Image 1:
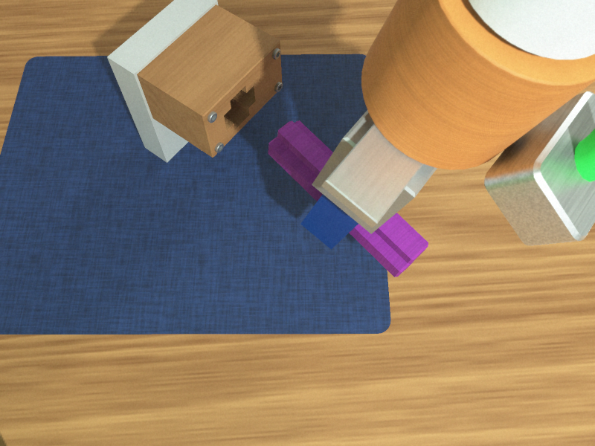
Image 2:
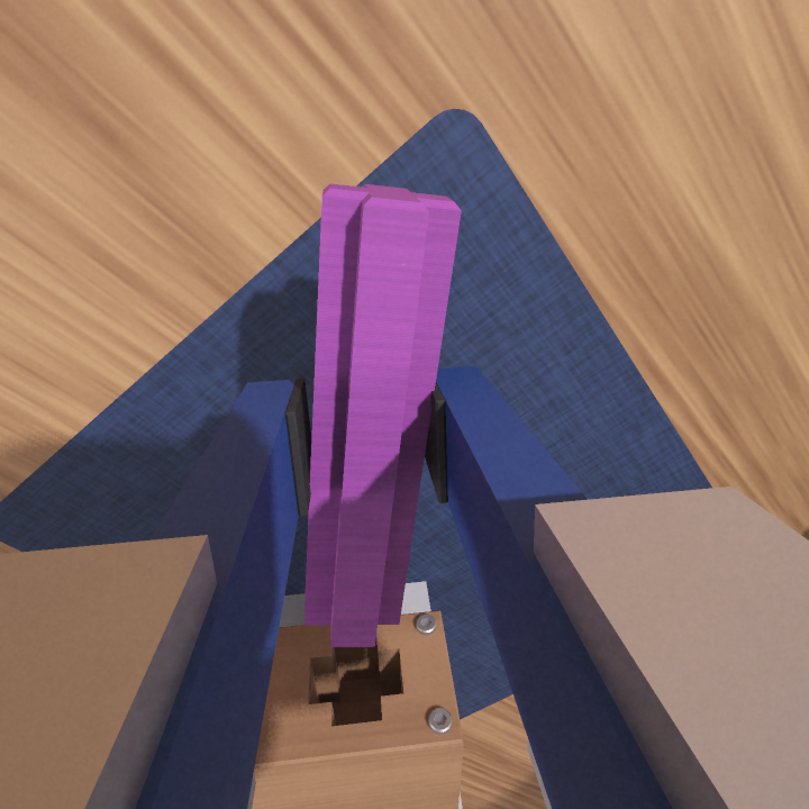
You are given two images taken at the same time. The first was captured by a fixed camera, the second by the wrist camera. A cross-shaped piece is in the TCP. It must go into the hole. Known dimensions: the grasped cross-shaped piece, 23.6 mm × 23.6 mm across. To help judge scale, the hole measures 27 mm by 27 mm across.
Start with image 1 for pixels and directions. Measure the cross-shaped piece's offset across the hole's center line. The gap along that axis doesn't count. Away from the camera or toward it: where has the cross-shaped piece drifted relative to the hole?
Toward it
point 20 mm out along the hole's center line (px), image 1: [266, 124]
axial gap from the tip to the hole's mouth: 32 mm

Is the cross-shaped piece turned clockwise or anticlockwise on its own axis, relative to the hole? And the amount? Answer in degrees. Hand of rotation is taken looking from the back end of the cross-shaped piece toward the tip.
0 deg
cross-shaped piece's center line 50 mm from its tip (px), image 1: [344, 195]
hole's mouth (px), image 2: [355, 675]
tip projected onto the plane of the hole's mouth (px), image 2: [360, 677]
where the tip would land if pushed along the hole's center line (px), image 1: [238, 108]
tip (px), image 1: [282, 135]

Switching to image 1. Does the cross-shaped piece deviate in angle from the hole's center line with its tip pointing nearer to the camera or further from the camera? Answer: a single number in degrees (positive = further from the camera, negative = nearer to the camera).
-3

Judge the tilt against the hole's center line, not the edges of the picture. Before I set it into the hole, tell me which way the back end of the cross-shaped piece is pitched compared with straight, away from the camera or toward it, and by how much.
Away from the camera by 3°
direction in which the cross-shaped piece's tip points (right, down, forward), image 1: [-0.69, -0.69, 0.21]

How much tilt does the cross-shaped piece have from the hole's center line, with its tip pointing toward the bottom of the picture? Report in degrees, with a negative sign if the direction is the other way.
-12

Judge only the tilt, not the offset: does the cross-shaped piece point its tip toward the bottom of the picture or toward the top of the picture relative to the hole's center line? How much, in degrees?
up, 12 deg
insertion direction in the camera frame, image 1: [-0.80, -0.53, 0.29]
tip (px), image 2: [351, 611]
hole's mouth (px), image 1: [240, 108]
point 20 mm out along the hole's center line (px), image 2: [350, 636]
